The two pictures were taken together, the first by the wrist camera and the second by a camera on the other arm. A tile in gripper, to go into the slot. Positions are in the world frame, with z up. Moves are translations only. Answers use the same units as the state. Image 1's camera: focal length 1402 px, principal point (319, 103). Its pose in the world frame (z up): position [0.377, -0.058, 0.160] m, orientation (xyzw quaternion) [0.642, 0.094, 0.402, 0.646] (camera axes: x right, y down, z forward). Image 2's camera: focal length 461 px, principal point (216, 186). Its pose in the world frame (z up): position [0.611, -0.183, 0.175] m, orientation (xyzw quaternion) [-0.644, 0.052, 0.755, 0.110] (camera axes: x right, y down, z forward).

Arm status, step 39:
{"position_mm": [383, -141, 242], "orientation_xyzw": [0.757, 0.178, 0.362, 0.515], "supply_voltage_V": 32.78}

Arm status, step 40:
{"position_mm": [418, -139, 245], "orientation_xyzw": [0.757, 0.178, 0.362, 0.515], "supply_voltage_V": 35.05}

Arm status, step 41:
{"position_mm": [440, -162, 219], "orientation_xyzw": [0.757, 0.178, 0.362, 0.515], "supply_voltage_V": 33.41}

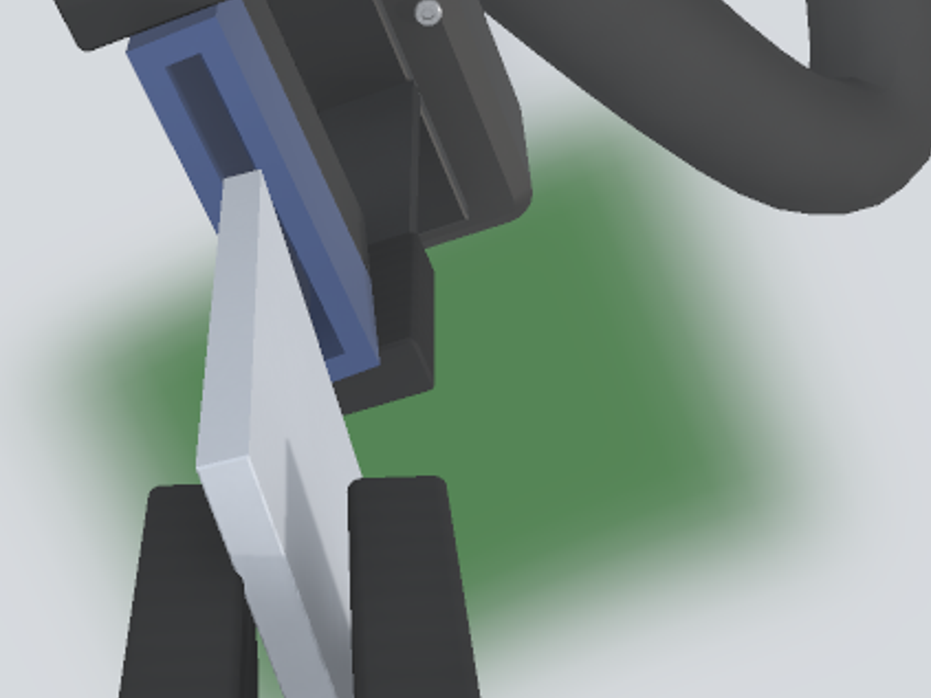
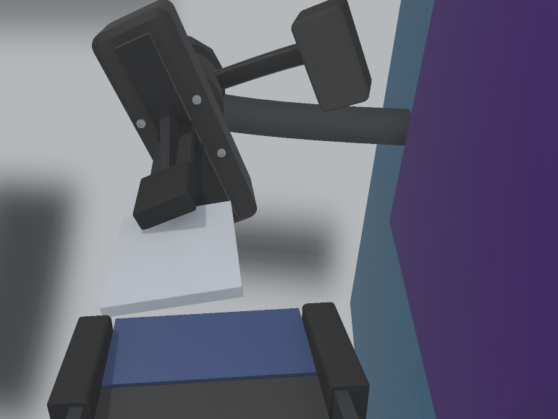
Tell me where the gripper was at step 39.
[383, -141, 242]
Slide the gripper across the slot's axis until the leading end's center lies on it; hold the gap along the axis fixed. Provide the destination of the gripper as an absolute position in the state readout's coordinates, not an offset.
[438, -161, 208]
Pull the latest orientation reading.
[0.757, 0.178, 0.362, 0.515]
